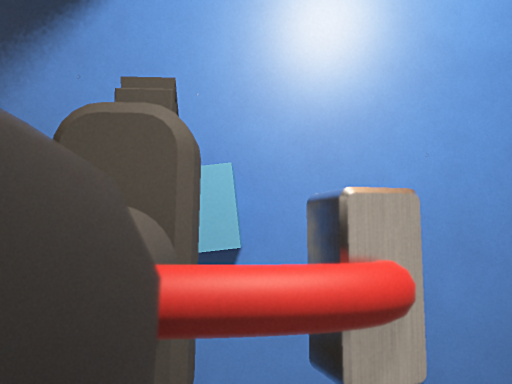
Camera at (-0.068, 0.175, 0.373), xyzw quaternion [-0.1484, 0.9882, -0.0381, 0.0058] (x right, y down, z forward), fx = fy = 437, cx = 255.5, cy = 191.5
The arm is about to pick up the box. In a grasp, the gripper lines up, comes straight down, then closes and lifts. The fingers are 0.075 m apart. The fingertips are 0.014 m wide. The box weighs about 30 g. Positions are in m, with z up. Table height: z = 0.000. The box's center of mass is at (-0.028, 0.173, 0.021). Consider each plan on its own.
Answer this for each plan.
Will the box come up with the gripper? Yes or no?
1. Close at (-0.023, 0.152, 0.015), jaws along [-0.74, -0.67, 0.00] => Yes
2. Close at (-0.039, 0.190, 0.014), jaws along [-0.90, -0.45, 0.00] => Yes
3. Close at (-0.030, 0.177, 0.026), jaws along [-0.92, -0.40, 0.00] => Yes
